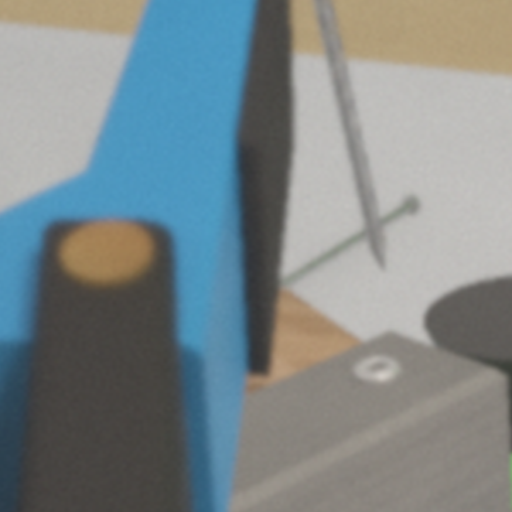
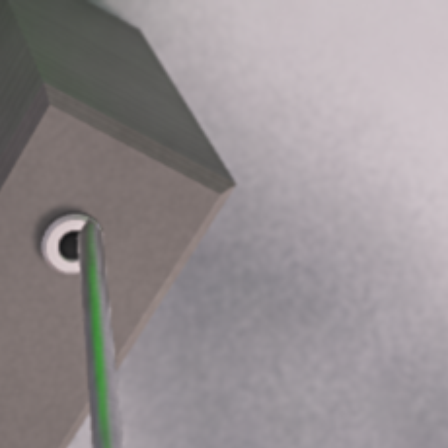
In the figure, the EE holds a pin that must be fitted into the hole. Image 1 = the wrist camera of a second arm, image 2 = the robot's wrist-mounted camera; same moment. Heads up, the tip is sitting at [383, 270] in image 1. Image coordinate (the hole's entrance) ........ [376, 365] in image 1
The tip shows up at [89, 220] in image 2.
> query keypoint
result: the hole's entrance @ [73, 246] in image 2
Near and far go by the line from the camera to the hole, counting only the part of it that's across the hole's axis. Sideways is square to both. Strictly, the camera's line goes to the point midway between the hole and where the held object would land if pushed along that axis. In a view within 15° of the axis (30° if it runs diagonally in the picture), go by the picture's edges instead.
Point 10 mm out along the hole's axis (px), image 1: [370, 290]
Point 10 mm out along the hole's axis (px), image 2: [88, 284]
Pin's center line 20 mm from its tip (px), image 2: [98, 329]
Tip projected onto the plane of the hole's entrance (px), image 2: [73, 183]
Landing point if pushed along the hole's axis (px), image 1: [389, 345]
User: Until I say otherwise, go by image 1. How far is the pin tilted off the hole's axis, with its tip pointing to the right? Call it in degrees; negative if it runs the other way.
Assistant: 7
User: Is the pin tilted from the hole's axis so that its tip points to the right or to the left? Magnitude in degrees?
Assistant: 7° right
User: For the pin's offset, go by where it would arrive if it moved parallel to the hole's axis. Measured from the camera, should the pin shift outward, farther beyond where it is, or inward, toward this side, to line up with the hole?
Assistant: Inward
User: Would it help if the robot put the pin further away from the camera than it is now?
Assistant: No
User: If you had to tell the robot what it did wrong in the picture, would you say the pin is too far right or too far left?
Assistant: I'd say it's too far right.
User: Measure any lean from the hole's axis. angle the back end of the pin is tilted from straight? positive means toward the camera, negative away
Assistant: +4°
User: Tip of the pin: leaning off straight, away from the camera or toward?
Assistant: Away
